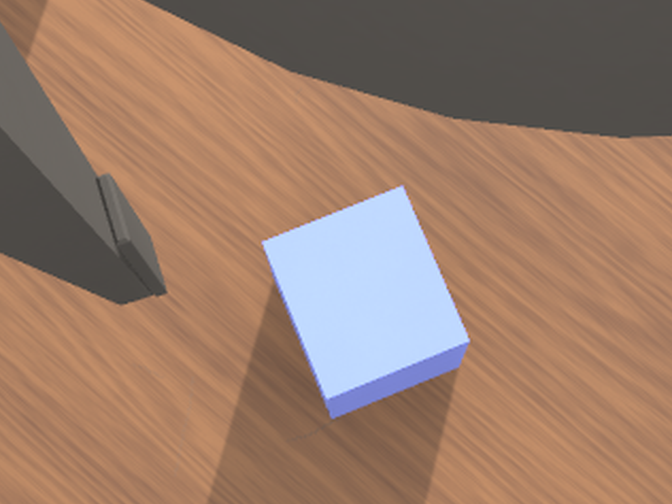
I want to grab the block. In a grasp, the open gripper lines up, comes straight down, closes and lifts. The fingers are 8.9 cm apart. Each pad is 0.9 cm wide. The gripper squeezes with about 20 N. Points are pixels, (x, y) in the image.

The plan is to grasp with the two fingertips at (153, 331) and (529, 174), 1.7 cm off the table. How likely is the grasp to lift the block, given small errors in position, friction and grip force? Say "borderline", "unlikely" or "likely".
likely
